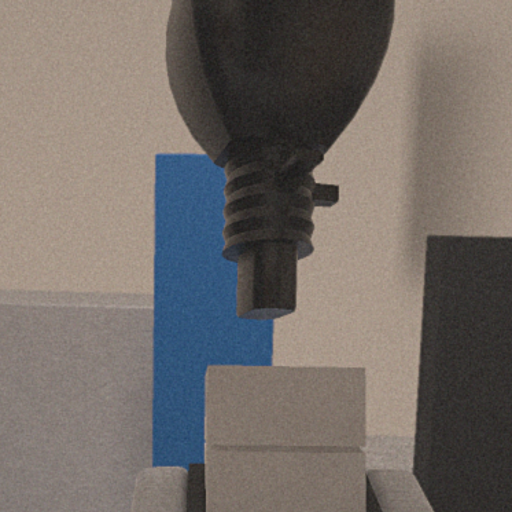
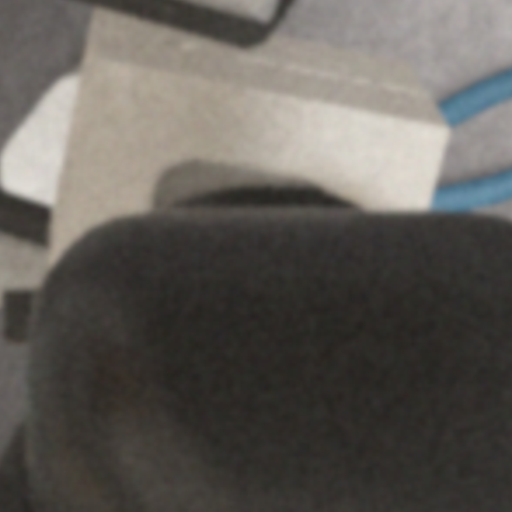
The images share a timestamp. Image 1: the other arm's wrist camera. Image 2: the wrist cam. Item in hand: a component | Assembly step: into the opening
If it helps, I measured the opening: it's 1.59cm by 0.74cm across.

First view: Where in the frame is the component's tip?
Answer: (265, 314)
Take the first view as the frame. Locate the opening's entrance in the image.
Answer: (276, 372)
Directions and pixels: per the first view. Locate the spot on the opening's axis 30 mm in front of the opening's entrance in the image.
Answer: (277, 177)
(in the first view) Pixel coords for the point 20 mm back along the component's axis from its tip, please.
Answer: (268, 185)
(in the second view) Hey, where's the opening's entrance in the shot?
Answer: (246, 213)
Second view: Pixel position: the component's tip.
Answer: (257, 227)
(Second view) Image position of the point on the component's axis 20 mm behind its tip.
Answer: (278, 322)
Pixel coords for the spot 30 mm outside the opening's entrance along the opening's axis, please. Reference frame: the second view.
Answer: (275, 346)
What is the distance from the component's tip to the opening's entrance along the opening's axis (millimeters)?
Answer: 8.7
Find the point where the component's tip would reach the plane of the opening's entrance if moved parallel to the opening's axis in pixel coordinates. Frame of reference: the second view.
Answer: (250, 193)
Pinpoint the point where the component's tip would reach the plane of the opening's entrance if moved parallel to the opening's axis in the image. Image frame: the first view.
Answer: (264, 371)
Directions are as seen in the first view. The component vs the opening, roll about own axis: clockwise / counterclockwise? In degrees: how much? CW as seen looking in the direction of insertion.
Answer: 12° counterclockwise
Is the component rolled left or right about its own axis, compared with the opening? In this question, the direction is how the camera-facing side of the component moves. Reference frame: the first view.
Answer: right
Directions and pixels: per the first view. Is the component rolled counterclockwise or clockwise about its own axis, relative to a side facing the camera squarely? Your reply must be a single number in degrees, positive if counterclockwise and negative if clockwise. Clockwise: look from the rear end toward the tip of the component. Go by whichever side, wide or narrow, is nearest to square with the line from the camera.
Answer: 16
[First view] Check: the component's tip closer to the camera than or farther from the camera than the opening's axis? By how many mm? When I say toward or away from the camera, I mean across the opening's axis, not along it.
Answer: 0.2 mm closer
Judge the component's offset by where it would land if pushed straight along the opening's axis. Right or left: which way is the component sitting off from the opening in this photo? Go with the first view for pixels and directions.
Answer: left
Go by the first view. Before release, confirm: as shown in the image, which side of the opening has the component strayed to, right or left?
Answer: Left
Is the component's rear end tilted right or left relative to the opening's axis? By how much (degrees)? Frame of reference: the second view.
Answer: 0°
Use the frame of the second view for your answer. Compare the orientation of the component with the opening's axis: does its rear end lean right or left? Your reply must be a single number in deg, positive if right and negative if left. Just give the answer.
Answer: 0
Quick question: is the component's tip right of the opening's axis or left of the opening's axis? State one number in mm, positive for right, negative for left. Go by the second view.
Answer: 0.7
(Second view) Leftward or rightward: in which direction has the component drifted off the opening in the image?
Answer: Rightward
